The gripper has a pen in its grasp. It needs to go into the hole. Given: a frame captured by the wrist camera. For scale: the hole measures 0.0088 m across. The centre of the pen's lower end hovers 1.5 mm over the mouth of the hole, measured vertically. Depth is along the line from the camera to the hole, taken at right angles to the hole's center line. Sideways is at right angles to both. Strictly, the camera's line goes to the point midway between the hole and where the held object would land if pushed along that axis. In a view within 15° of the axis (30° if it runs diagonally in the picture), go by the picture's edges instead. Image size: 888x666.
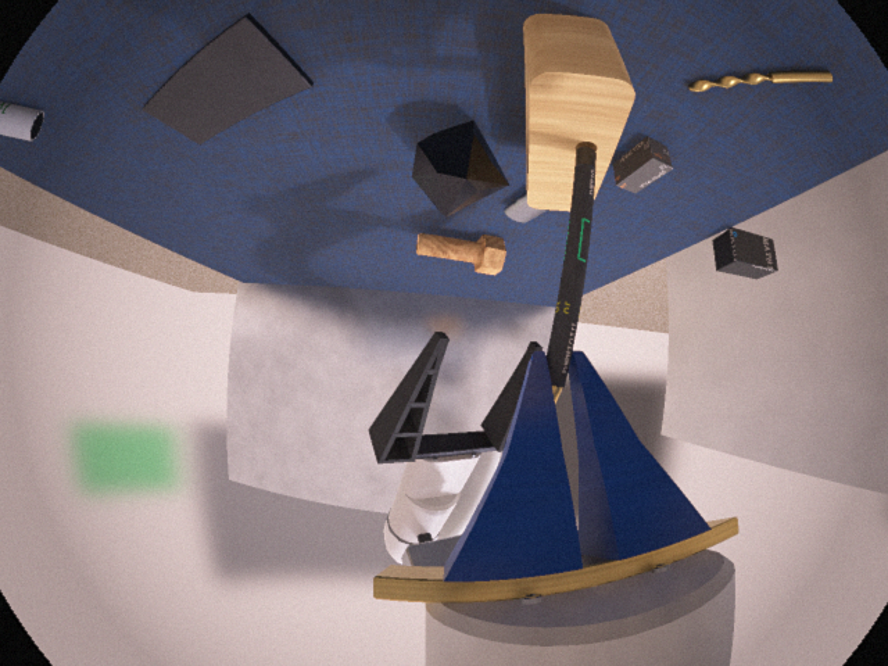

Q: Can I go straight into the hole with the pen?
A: No. Tilt the pen's back end 8° to the right, pivoting on its leading end. Then slide it straight in.

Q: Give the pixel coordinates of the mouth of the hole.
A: (586, 148)

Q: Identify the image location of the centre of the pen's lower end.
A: (586, 151)

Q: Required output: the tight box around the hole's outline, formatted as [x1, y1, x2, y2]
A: [575, 141, 597, 154]

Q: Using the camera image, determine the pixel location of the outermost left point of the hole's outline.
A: (575, 148)

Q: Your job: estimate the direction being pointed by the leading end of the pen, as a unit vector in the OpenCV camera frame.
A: [0.22, -0.97, 0.03]

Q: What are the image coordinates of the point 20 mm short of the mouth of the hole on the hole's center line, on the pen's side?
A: (591, 190)

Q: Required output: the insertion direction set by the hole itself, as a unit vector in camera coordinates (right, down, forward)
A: [0.08, -0.99, 0.08]

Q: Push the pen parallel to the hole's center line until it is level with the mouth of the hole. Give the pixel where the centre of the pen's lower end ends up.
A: (585, 148)

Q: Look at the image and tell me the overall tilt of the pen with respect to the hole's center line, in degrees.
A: 8
